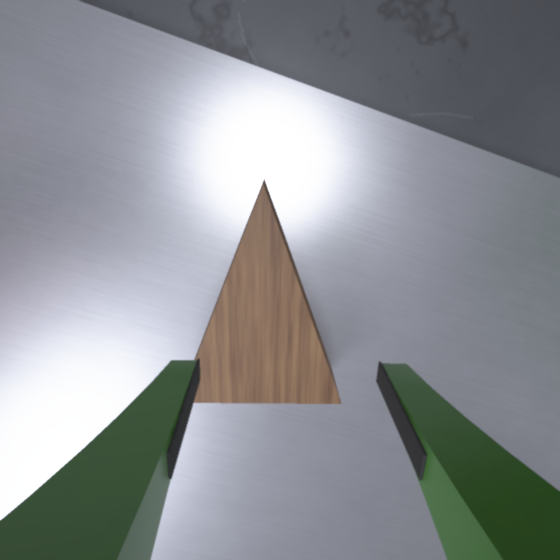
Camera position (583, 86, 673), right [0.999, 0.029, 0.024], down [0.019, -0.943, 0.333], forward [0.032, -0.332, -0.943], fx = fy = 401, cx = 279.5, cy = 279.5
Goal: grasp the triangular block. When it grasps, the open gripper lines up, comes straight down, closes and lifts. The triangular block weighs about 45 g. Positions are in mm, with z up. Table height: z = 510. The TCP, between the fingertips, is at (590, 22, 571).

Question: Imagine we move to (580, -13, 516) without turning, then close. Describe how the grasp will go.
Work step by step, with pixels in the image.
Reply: Open fingertips: (201, 372) and (316, 373)
Their height above the table: 6 mm
Way in: a finger hits the triangular block at (324, 394).
Answer: A finger hits the triangular block on the way in.

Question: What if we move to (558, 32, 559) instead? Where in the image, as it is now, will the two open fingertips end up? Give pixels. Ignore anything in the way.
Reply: (100, 320) and (269, 323)
